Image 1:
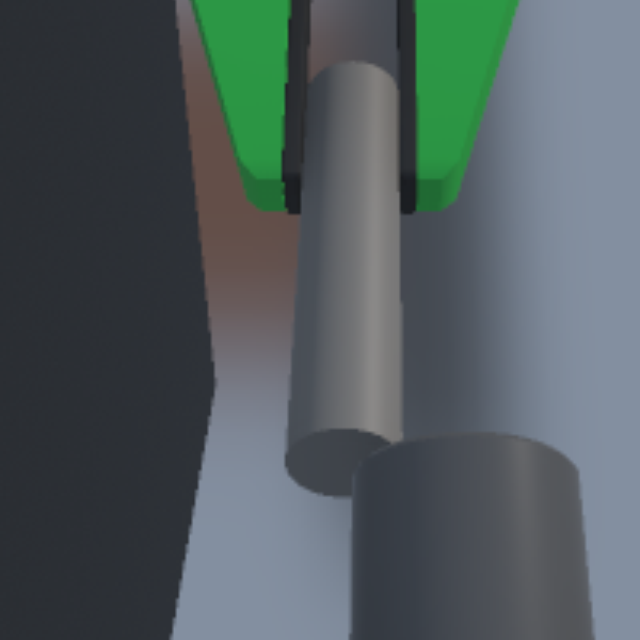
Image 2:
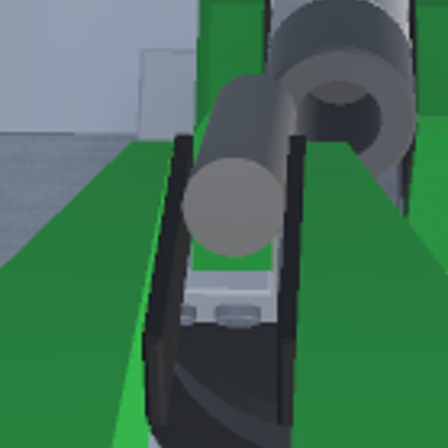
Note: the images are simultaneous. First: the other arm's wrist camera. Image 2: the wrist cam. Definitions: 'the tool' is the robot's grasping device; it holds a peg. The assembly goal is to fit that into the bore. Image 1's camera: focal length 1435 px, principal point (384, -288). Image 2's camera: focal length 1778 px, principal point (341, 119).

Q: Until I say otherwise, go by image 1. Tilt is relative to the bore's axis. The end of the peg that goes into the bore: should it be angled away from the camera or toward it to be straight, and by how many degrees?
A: Away from the camera, 12°

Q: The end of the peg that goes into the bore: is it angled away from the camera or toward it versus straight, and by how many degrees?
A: Toward the camera, 12°

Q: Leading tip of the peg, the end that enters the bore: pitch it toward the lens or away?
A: Away

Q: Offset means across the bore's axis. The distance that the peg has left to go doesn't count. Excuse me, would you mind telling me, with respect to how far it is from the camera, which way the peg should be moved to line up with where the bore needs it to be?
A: Nearer the camera

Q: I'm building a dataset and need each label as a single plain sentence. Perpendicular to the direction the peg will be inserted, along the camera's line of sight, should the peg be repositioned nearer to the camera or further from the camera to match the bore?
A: It should be repositioned nearer to the camera.

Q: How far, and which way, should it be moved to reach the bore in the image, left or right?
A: 7.8 mm right

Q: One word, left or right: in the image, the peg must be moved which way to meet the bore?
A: right

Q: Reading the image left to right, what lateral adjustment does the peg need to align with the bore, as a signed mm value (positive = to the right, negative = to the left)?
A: +7.8 mm
